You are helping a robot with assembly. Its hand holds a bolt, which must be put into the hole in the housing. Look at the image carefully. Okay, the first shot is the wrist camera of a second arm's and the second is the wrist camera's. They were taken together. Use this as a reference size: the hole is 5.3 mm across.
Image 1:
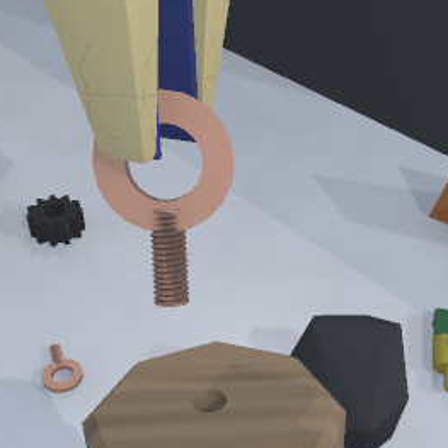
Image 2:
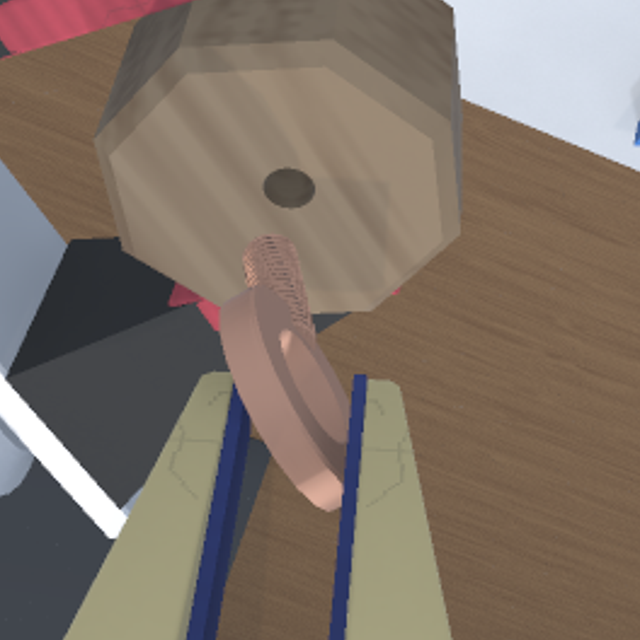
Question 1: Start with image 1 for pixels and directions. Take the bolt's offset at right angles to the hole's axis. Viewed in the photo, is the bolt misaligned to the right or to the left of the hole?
Left
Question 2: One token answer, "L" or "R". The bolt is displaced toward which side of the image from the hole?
L
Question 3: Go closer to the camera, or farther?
Closer.
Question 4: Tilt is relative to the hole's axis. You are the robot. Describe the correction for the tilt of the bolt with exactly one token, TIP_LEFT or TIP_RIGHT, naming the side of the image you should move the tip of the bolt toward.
TIP_RIGHT
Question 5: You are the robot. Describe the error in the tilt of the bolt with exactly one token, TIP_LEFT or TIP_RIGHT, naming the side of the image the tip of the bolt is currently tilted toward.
TIP_LEFT
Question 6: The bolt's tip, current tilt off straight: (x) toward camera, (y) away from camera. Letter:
x
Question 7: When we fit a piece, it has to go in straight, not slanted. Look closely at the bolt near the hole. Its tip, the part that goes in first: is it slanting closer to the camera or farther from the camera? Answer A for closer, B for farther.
A
